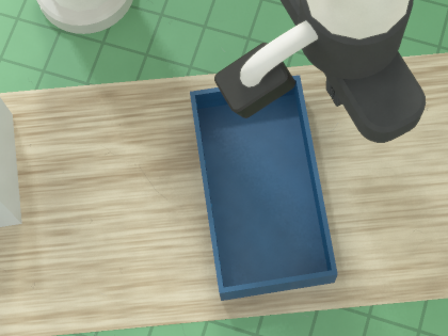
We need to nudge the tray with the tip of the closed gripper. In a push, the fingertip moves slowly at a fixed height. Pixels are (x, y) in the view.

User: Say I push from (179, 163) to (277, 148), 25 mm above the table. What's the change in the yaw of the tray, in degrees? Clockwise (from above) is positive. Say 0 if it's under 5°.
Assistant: 31
